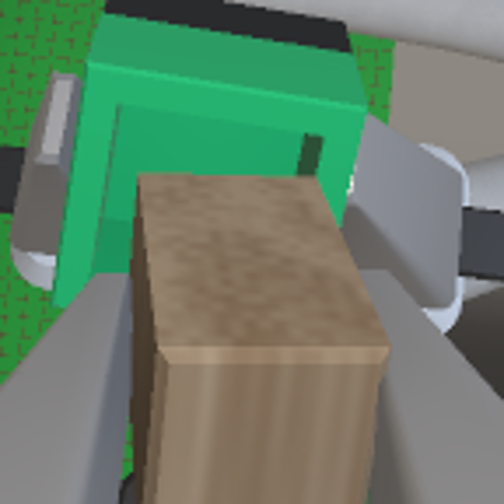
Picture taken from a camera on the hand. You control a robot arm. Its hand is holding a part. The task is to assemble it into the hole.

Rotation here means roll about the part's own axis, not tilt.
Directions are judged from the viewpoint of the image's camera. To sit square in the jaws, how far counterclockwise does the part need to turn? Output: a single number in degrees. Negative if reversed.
6
